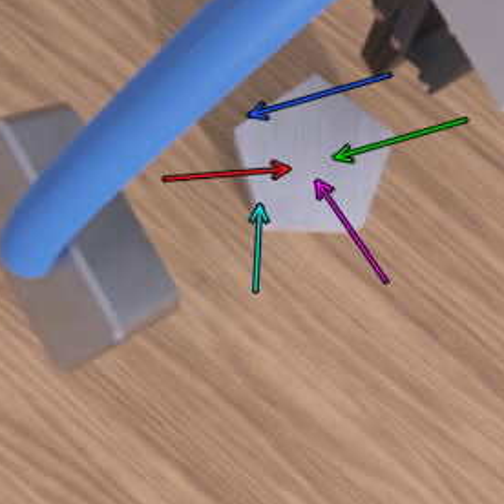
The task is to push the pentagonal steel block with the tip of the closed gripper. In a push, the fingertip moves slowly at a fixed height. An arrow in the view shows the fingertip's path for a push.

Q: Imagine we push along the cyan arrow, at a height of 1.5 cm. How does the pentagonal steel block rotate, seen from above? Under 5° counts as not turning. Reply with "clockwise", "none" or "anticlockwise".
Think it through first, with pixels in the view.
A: The push goes from (255, 291) to (259, 206).
In the view, it goes mostly up.
The center of mass is at (309, 164).
The push's line passes left of the center of mass.
Pushing up, left of the center of mass, turns it clockwise.
Answer: clockwise
